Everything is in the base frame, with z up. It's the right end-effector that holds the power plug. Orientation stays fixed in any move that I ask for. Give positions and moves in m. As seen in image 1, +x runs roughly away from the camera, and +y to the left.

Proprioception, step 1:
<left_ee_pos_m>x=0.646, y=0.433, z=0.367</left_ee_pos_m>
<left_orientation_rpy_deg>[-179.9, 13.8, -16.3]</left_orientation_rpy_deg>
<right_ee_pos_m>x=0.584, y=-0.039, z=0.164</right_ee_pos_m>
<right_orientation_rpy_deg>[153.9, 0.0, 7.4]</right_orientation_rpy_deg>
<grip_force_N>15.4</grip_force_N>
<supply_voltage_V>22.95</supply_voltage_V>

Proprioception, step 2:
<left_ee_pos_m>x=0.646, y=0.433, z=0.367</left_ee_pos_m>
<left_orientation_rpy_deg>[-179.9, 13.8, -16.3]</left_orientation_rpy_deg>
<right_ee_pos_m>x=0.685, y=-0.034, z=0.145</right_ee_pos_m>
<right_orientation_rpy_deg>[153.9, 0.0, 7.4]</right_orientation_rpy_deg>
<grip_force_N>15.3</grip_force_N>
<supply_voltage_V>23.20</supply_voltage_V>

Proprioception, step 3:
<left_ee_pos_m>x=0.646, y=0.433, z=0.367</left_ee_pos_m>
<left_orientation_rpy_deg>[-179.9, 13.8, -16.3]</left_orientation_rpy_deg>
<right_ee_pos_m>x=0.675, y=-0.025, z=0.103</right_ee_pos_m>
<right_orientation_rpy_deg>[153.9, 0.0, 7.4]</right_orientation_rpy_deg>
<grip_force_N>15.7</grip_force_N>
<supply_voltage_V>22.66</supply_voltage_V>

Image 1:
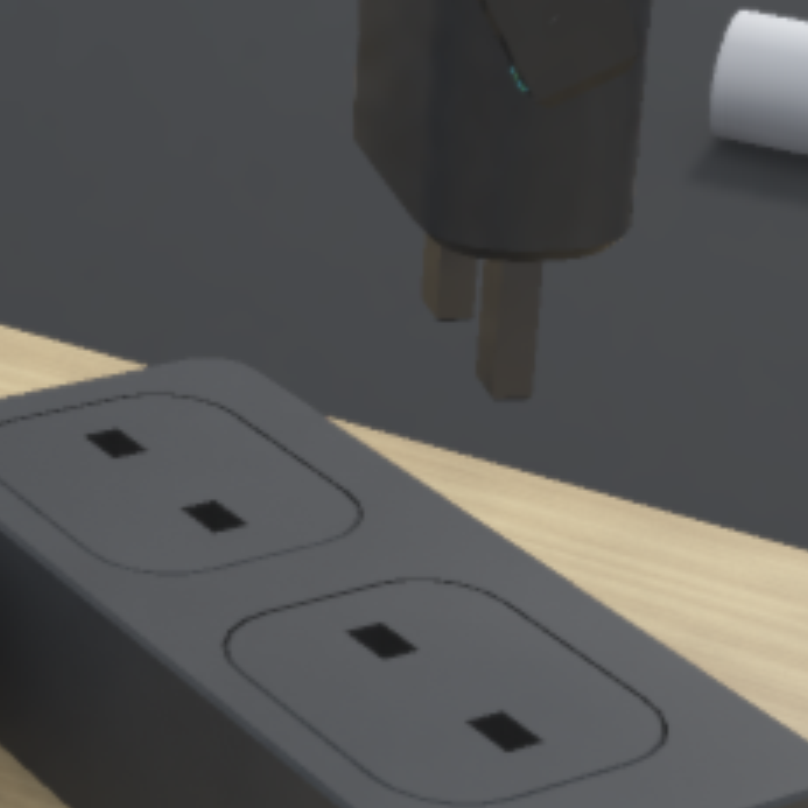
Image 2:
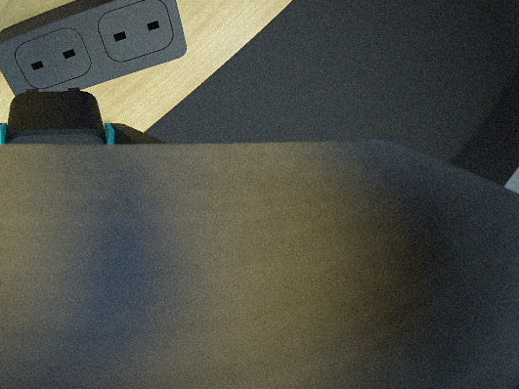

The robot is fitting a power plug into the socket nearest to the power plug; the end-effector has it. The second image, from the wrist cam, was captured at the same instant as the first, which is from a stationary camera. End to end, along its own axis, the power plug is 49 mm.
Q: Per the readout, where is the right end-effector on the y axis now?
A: -0.025 m

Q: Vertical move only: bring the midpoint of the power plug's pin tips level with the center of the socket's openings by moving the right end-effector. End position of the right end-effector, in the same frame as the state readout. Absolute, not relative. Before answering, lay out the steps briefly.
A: Now at x=0.675, y=-0.025, z=0.103
Move by x=0.000, y=0.000, z=-0.038
x: 0.675 + 0.000 = 0.675
y: -0.025 + 0.000 = -0.025
z: 0.103 - 0.038 = 0.065
Answer: x=0.675, y=-0.025, z=0.065

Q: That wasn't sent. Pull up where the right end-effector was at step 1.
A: x=0.584, y=-0.039, z=0.164

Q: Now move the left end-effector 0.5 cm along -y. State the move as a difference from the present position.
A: x=0.000, y=-0.005, z=0.000
